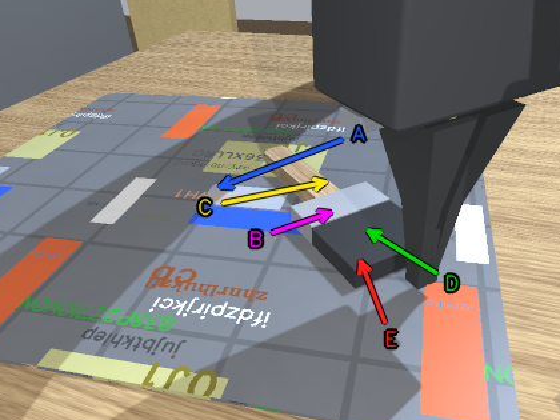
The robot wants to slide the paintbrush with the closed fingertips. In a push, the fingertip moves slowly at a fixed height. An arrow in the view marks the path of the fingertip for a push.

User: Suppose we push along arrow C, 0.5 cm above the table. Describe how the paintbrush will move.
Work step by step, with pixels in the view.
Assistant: The push goes from (223, 203) to (325, 182).
In the view, it goes mostly right.
The center of mass is at (337, 209).
The push's line passes above the center of mass.
Pushing right, above the center of mass, turns it clockwise.
Answer: It slides, and turns clockwise by about 20° (seen from above).
